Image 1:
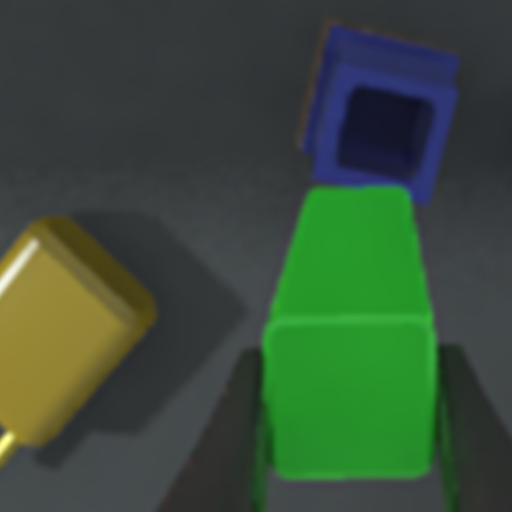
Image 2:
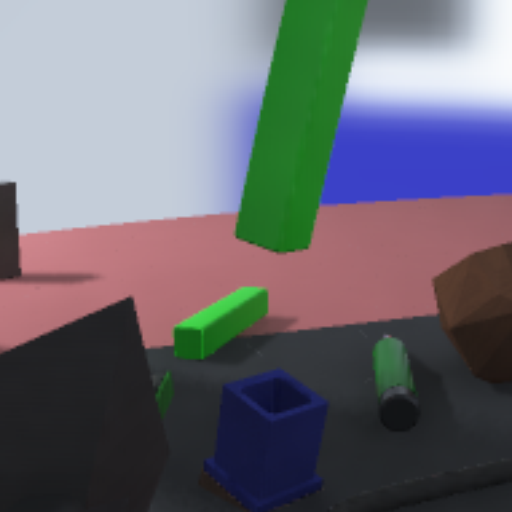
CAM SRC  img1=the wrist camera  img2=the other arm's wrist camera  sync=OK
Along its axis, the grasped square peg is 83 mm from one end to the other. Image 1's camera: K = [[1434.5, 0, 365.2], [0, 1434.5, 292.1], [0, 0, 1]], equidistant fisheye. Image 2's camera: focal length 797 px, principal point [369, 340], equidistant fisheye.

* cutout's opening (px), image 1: [384, 135]
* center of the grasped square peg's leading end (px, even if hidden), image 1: [358, 237]
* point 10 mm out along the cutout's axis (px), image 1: [386, 148]
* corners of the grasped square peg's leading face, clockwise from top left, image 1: [310, 192], [405, 190], [406, 283], [312, 285]
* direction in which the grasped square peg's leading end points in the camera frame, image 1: [0.00, -0.21, 0.98]
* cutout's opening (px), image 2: [276, 393]
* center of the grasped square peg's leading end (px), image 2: [271, 243]
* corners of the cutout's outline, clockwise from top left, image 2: [237, 387], [279, 374], [314, 399], [272, 413]
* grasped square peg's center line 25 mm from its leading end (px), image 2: [293, 144]
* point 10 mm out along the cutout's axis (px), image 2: [281, 361]
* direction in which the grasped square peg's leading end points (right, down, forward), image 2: [-0.23, 0.92, 0.31]
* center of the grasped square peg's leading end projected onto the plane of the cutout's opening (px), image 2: [249, 392]
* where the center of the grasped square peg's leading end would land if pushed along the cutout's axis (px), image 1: [354, 165]
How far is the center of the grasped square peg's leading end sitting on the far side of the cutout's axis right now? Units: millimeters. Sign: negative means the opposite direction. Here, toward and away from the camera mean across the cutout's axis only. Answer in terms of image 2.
-2
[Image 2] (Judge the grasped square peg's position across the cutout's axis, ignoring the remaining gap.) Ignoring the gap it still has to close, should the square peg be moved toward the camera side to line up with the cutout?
No
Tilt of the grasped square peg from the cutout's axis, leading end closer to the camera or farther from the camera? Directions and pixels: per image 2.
closer
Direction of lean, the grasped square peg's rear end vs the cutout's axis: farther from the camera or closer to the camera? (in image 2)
farther
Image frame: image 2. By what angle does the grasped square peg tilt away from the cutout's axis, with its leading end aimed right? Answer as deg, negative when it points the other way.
-3
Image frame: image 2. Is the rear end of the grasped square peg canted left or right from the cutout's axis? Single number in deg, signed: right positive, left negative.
3
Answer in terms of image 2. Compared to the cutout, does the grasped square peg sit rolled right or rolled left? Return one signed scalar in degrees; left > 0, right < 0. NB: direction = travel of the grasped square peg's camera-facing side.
-15
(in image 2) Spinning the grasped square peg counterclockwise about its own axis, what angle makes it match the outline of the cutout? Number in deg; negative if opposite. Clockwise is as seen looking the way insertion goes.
-15
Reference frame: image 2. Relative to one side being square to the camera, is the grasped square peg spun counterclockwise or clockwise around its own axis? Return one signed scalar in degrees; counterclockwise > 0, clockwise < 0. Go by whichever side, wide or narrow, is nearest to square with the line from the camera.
-32
